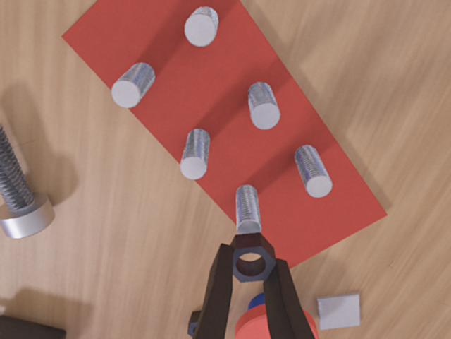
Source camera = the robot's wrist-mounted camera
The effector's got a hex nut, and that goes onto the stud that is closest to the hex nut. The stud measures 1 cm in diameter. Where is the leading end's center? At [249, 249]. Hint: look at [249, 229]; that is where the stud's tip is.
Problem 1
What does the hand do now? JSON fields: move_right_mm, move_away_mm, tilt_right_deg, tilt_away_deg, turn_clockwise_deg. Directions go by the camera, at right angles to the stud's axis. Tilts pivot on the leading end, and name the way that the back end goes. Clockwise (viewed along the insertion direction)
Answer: {"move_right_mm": 0.4, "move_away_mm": -2.3, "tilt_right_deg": 0, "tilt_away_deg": 0, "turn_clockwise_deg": 0}
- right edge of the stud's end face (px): [261, 228]
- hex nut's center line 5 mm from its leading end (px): [250, 258]
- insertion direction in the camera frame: [0.02, -0.47, 0.88]
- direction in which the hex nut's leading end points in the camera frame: [0.02, -0.47, 0.88]
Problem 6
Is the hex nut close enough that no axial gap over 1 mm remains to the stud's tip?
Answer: no
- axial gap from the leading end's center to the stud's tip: 9.6 mm
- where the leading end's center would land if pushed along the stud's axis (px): [248, 234]
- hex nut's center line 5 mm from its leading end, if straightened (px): [250, 258]
